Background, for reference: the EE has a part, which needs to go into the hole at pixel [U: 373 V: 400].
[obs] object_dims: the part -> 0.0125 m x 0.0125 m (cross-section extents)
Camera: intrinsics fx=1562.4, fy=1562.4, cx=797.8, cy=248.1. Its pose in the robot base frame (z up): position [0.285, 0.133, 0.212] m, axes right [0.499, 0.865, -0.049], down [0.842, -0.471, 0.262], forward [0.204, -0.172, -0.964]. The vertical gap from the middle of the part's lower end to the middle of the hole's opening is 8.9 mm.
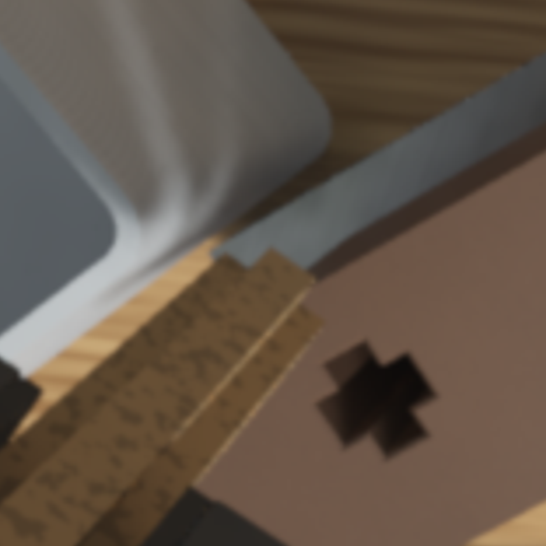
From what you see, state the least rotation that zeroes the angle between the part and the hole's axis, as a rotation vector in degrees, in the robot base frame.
[1, -4, 0]
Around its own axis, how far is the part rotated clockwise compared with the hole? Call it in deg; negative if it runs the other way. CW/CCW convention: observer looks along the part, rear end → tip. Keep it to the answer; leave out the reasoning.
-21
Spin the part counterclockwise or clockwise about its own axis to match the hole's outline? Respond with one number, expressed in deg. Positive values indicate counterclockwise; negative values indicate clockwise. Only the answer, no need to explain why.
-21
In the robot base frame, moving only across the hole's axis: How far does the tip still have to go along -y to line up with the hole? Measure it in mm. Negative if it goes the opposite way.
0
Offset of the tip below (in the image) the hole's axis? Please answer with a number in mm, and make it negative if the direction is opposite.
-14
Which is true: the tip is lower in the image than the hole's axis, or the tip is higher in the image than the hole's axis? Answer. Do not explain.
higher
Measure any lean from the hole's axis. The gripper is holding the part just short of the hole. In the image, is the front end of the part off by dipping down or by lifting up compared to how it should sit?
up
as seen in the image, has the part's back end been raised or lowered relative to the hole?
it's been lowered.
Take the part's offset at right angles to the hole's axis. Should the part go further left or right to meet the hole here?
right
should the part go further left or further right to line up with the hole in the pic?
further right
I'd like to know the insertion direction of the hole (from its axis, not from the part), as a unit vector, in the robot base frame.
[0.00, 0.00, -1.00]
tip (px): (261, 306)
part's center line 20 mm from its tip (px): (190, 380)
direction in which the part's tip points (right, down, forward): [0.00, -0.31, 0.95]
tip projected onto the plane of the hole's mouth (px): (292, 282)
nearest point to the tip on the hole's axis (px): (347, 429)
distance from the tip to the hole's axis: 16 mm
